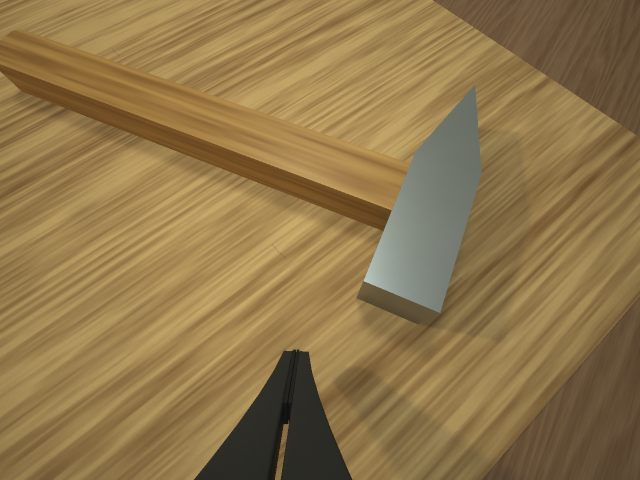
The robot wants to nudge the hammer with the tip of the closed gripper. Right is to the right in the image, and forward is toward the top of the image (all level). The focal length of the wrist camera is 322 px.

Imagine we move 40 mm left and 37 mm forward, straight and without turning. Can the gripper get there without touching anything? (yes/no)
yes

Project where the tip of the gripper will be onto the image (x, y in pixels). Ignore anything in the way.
(203, 262)
